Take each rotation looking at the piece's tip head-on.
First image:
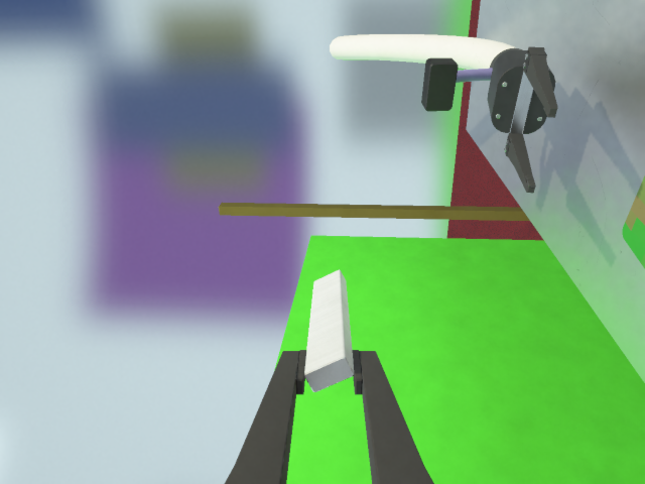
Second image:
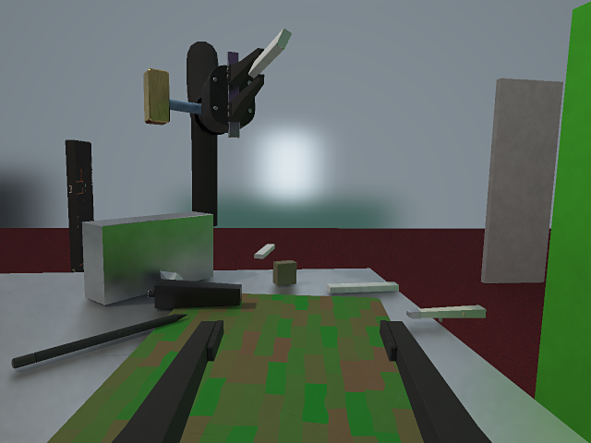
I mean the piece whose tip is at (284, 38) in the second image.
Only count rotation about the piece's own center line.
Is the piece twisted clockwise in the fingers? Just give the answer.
Yes

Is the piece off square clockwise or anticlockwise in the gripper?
Clockwise
